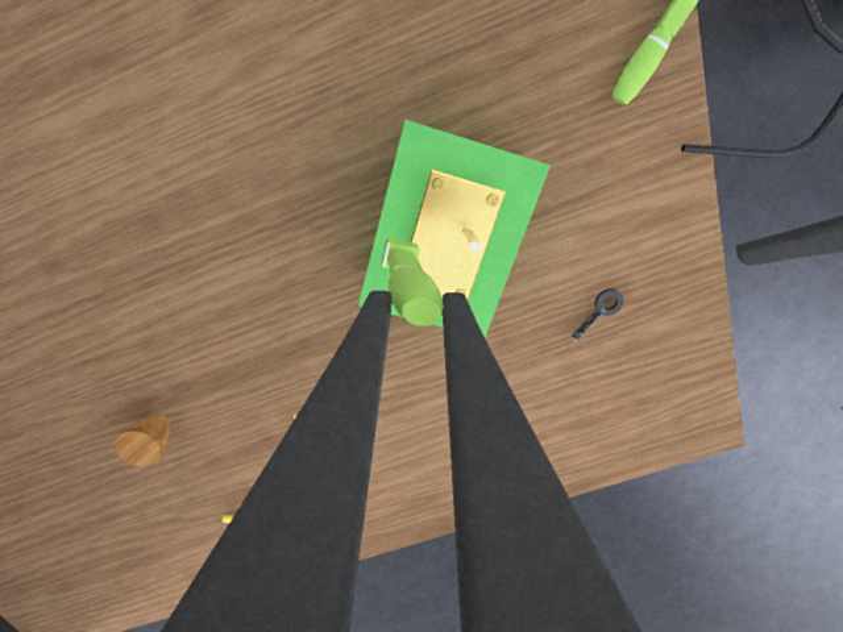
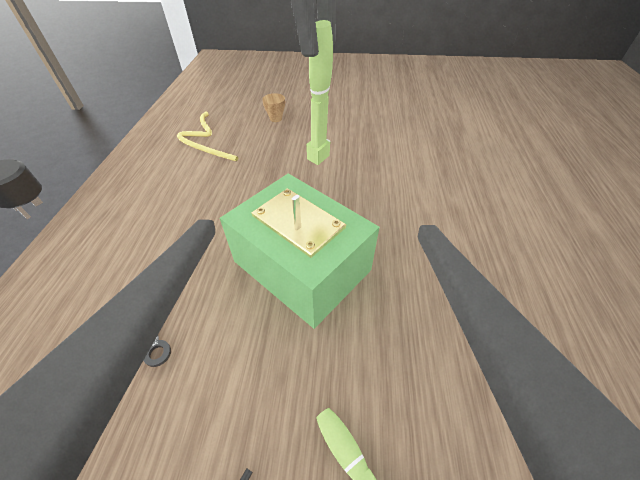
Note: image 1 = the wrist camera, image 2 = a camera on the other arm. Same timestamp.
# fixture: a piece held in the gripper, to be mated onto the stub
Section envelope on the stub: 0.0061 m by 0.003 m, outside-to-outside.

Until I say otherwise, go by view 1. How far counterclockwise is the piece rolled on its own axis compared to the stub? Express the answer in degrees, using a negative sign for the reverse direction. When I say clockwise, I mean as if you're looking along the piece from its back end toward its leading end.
3
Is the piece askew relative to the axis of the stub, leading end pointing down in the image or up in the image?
down
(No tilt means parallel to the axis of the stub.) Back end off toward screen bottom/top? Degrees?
Toward screen top, 4°
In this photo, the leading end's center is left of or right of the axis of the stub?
left
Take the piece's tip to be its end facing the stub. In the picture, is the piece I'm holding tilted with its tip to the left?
Yes
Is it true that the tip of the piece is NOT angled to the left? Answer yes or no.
no
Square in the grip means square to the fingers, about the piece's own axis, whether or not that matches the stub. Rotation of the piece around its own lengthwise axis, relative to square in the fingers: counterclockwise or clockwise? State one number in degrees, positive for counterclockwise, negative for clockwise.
-11
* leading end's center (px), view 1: (399, 252)
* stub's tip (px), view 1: (476, 246)
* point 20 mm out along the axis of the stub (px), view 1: (482, 257)
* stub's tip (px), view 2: (295, 197)
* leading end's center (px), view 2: (318, 157)
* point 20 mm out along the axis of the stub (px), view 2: (293, 173)
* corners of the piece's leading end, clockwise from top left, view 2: (306, 158), (318, 149), (329, 155), (317, 165)
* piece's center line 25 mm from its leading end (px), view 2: (319, 127)
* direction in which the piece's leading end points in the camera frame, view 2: [-0.03, 0.57, 0.82]
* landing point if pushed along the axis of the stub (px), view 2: (318, 168)
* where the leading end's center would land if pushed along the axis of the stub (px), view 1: (399, 246)
